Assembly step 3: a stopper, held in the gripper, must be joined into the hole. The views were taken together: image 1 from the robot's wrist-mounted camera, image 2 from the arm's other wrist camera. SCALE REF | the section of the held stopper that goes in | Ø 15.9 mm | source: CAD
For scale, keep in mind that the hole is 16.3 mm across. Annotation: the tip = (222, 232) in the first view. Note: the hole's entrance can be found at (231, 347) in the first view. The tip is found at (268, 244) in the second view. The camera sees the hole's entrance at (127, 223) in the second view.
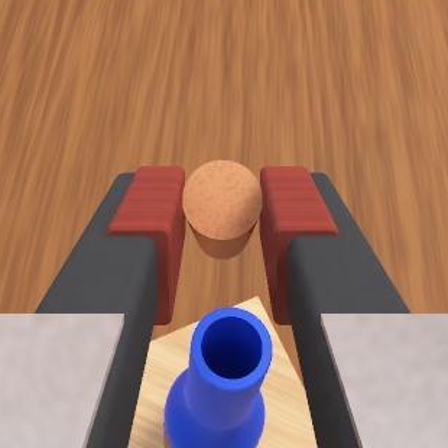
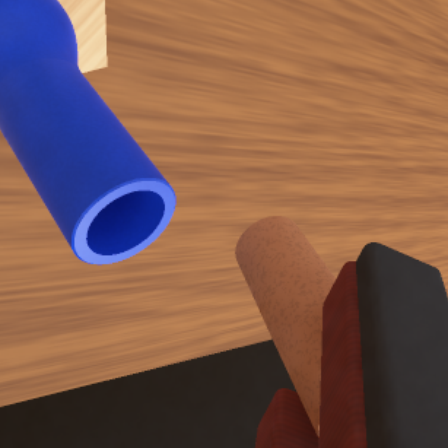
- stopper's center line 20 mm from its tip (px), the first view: (222, 219)
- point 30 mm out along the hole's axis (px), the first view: (243, 303)
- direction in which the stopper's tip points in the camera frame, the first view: [0.00, 0.35, 0.94]
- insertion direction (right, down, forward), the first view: [-0.07, 0.62, 0.78]
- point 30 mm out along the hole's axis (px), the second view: (207, 339)
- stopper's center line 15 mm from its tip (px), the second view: (295, 291)
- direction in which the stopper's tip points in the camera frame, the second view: [-0.42, -0.43, 0.80]
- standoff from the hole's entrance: 13.6 mm
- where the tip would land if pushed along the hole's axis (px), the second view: (233, 203)
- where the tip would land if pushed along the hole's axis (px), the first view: (219, 254)
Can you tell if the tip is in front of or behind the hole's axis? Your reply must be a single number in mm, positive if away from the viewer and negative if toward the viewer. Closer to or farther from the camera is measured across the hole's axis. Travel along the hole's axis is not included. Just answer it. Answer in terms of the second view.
+18.0
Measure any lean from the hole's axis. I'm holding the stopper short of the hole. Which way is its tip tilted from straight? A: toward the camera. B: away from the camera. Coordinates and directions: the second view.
B
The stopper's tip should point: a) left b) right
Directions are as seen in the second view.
a
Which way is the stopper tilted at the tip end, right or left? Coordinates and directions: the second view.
Right
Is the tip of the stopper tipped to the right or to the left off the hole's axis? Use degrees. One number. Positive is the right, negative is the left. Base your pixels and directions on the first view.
0
